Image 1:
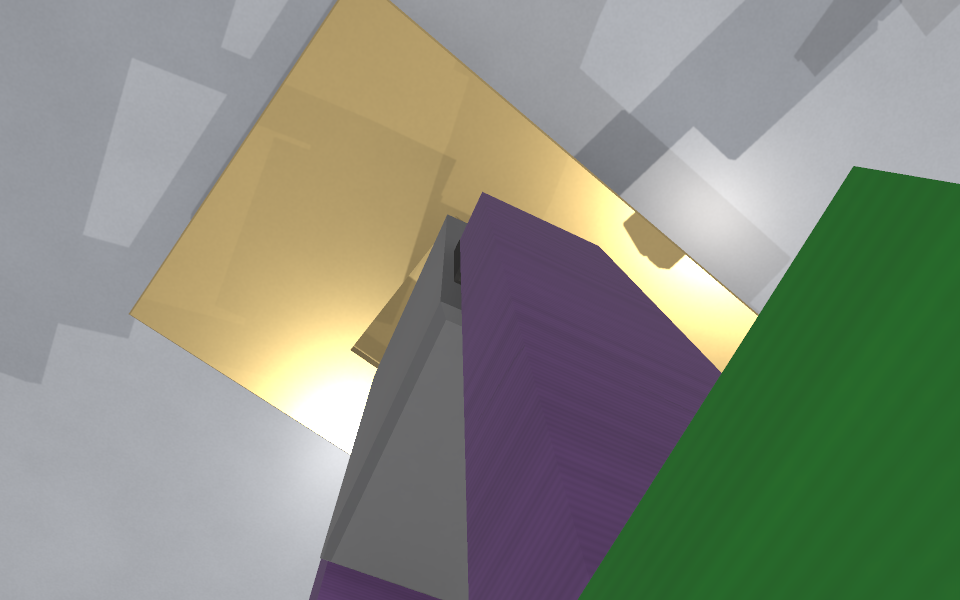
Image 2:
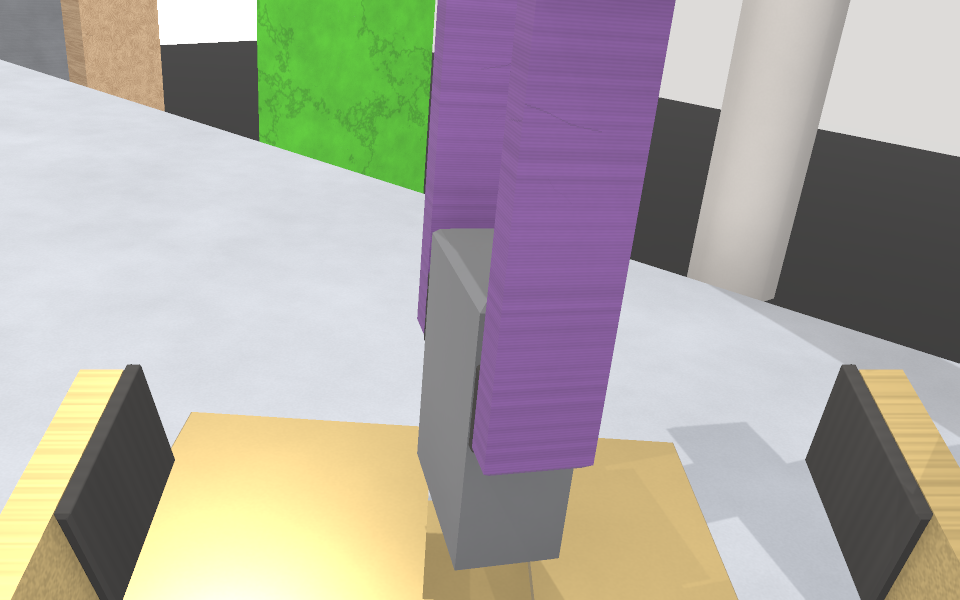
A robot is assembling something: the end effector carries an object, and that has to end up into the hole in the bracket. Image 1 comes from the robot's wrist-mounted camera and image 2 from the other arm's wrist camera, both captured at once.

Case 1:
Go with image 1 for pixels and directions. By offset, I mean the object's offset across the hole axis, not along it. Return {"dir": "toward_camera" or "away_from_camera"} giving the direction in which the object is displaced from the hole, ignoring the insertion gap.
{"dir": "toward_camera"}
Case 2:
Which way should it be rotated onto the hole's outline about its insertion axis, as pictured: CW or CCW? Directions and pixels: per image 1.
CW
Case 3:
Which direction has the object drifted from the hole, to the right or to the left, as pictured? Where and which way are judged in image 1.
It has drifted to the right.
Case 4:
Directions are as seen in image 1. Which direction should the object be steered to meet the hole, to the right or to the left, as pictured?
It should be steered to the left.
